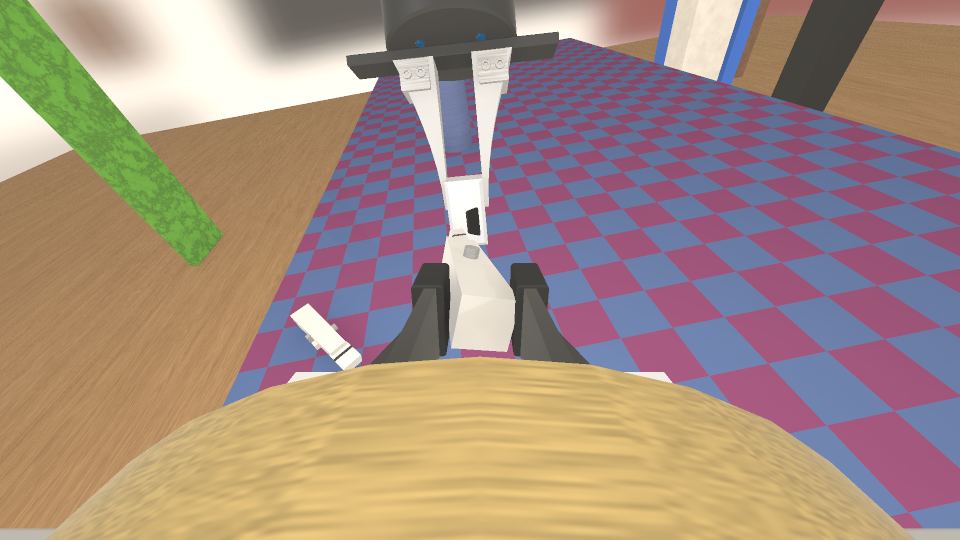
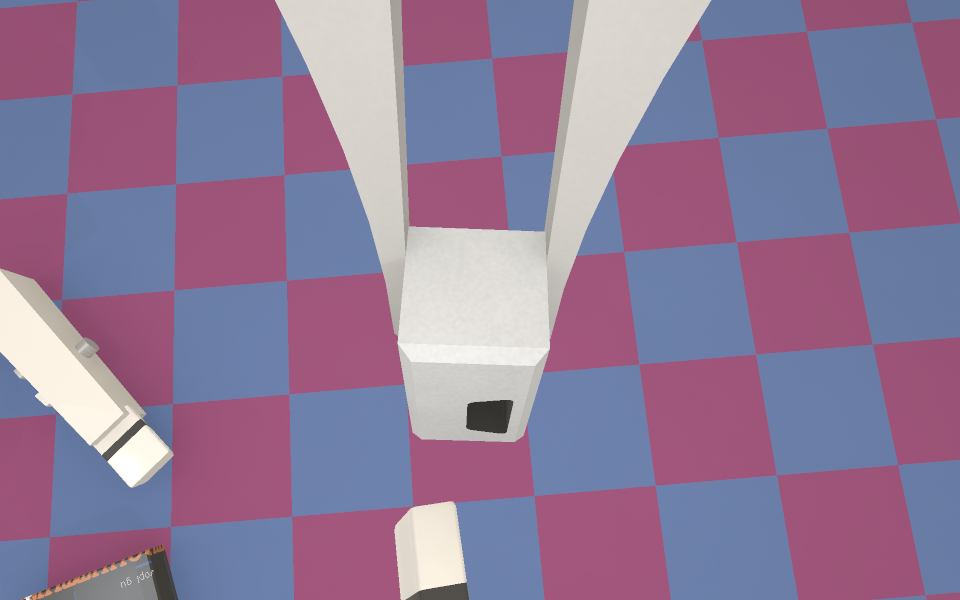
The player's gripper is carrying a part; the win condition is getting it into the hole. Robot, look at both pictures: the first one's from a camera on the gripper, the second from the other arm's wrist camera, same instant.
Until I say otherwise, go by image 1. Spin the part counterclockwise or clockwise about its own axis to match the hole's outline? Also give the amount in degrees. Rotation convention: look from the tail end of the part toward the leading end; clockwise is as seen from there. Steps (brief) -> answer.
Across its leading end, its midline runs from (448, 240) to (460, 242)
Matched to the hole, that would run from (448, 242) to (460, 240)
So it's rolled about 17° clockwise
Final answer: 17° counterclockwise

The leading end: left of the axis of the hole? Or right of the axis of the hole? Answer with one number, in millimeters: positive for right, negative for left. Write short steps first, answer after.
Leading end at (454, 241), hole at (473, 222)
Gap along the axis ≈ 15.8 mm
Pushed straight in, it lands at (456, 233)
Its miss has a component of 14.9 px left
Scale that way ≈ 1.67 px/mm
Offset = 14.9 / 1.67 = 8.9 mm
Final answer: -8.9

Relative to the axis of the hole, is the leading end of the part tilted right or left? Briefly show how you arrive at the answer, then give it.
Leading end at (454, 241)
50 mm back along its center line: (467, 275)
If it were straight, that would be at (445, 279)
The difference has a component of 20.9 px right
At about 2.43 px/mm, that's 20.9 / 2.43 = 8.6 mm
Its tail end leans asin(8.6 / 50) = 10° that way, so its leading end points left
Final answer: left

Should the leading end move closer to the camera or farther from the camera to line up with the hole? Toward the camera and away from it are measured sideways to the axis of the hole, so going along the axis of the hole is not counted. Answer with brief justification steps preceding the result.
Image 1: leading end at (454, 241), hole at (473, 222)
Image 2: leading end at (422, 515), hole at (488, 417)
Let g be the gap along the axis, d the offset away from image 1's camera, and s the offset to the right in image 1
s ≈ -8.9 mm
In image 1 it looks 11.4 mm out along the axis: 0.26 g + 0.96 d + 0.09 s = 11.4
In image 2 it looks 16.7 mm out along the axis: 0.94 g + 0.32 d + 0.1 s = 16.7
Solving: g = 15.8 mm, d = 8.4 mm
Final answer: closer

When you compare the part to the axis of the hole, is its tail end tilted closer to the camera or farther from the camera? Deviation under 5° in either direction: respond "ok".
ok

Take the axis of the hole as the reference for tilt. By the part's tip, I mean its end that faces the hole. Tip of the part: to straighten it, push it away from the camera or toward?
Toward
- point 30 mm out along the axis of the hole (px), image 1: (471, 237)
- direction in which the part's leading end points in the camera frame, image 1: [-0.18, -0.37, 0.91]
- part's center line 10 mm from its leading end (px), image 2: (429, 578)
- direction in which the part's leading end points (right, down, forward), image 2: [-0.16, -0.85, 0.50]
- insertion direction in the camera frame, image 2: [0.02, -0.86, 0.50]
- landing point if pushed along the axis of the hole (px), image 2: (427, 426)

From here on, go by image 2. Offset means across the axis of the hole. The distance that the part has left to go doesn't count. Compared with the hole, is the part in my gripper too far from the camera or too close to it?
It's too far from the camera.

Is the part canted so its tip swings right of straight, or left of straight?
Left

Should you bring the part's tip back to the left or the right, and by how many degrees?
The right, 10°
